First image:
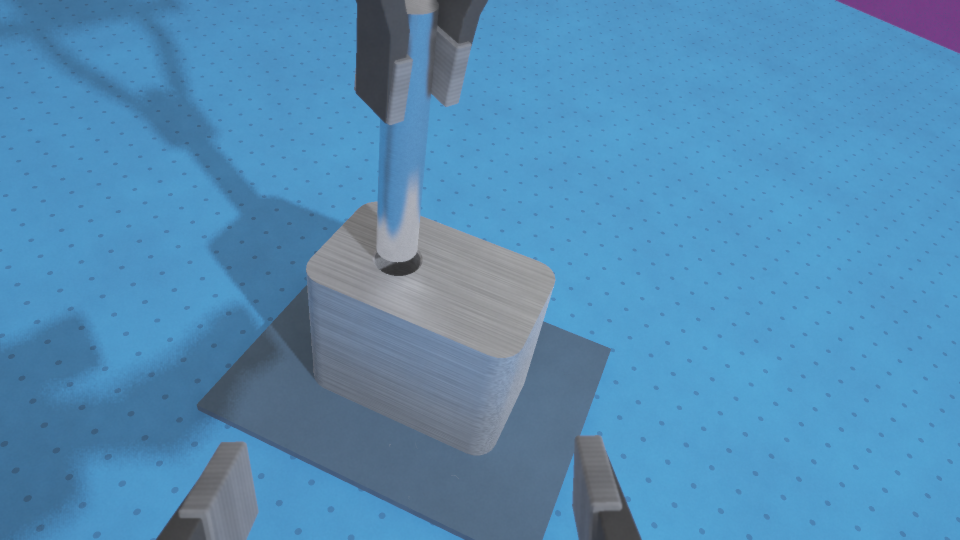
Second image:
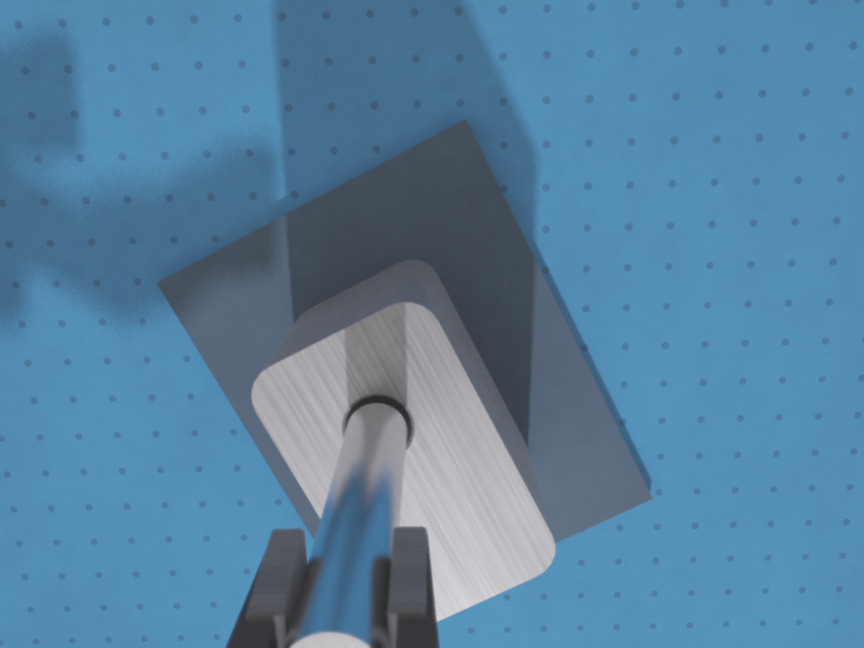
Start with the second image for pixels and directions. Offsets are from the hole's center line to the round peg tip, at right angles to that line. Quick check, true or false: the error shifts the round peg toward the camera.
True
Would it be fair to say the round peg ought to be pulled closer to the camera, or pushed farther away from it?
pushed
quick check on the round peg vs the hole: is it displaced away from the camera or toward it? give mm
toward the camera, 1 mm
